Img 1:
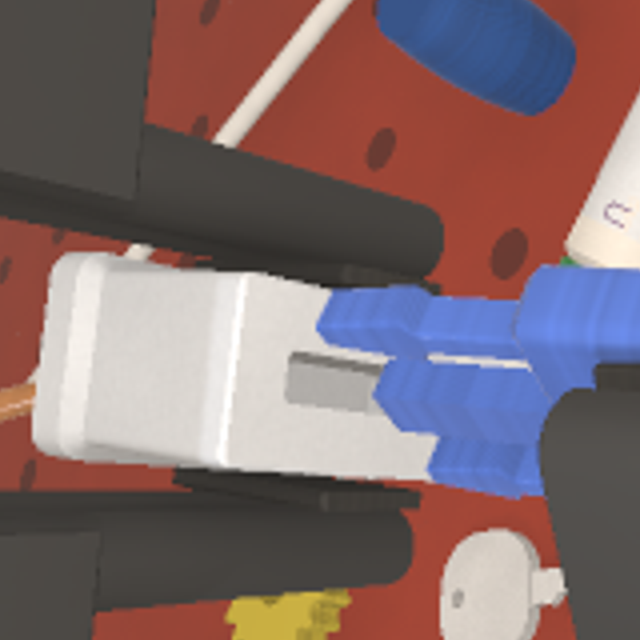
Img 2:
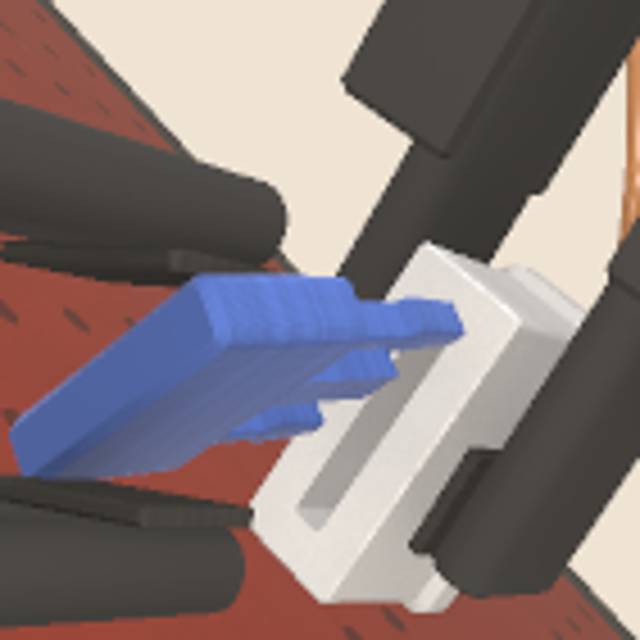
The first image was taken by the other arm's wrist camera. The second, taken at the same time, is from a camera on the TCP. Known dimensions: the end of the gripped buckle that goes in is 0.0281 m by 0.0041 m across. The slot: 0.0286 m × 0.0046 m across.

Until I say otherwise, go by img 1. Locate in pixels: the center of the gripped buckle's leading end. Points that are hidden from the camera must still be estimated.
[389, 394]
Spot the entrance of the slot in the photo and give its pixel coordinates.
[401, 393]
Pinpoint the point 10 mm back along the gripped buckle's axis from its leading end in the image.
[489, 404]
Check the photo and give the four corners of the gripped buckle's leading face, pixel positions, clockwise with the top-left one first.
[333, 287], [451, 448], [436, 485], [314, 327]
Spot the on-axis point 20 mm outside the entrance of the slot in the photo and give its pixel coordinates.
[573, 409]
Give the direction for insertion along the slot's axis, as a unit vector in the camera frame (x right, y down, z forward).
[-0.80, -0.07, 0.59]
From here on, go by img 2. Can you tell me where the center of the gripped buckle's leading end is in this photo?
[377, 370]
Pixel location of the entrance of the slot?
[372, 424]
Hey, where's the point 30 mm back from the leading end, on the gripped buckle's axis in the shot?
[169, 384]
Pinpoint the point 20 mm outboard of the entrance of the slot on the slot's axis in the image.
[262, 406]
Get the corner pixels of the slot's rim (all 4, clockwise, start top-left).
[428, 309], [455, 333], [317, 535], [293, 510]
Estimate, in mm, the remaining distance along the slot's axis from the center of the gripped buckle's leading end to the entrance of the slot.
4.7 mm
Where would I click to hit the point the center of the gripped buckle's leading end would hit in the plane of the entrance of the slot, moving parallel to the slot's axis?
[400, 375]
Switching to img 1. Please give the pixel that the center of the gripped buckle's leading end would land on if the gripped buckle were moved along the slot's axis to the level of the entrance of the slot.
[351, 390]
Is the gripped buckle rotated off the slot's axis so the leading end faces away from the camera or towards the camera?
Towards
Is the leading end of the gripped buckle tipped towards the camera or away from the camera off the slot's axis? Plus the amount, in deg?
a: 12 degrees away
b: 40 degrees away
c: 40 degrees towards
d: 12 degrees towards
d
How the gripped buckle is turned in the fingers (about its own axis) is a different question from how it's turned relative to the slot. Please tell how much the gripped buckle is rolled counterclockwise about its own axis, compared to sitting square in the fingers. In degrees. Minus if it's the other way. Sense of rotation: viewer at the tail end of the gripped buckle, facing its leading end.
30
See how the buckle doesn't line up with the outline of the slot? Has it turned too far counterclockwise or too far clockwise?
clockwise
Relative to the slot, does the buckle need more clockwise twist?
No.
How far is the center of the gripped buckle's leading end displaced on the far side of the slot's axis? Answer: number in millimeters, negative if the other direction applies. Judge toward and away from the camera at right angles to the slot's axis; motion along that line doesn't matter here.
-6.6
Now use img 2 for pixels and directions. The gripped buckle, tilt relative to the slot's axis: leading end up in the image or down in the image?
Up
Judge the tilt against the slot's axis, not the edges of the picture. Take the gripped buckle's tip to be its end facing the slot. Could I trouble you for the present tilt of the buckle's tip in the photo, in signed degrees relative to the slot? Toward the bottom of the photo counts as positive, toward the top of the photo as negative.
-10°
